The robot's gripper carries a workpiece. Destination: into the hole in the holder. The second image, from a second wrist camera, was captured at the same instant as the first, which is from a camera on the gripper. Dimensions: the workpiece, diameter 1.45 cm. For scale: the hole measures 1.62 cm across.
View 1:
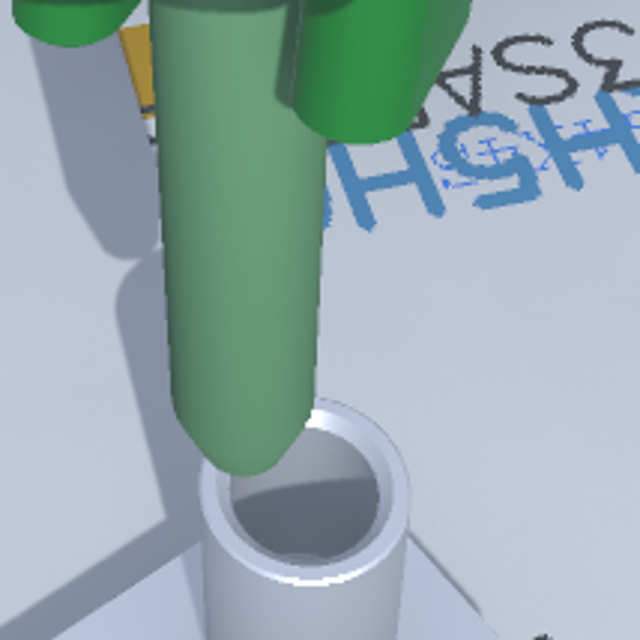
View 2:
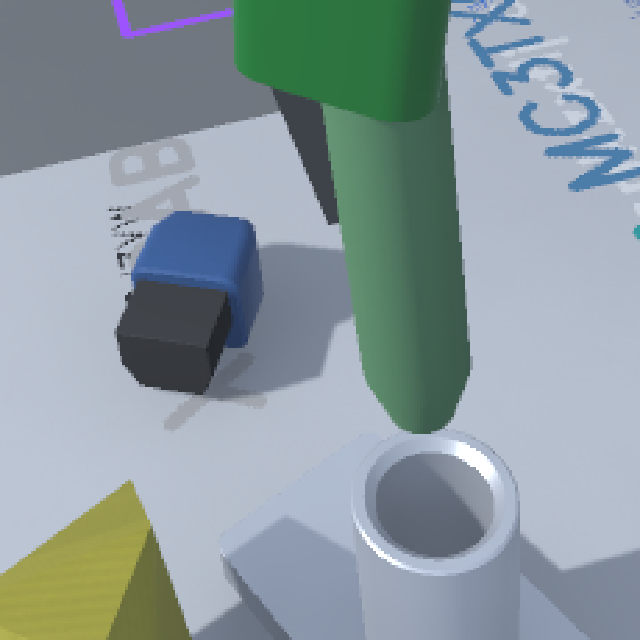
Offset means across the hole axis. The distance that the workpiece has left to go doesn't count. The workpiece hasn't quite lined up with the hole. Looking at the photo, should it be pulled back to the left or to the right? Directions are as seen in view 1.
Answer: It should be pulled back to the right.
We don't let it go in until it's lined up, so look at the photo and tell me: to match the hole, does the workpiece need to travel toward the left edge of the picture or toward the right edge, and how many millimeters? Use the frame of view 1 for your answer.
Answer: Toward the right edge, 6.6 mm
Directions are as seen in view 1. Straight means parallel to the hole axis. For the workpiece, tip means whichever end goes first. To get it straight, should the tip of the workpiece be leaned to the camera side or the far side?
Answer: Lean it 2.2° to the camera side.
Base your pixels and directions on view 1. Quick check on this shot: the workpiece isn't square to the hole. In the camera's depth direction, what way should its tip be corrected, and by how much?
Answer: Toward the camera, 2.2°
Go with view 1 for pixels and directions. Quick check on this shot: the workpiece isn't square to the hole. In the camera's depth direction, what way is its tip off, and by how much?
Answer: Away from the camera, 2.2°
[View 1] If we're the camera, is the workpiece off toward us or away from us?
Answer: toward us
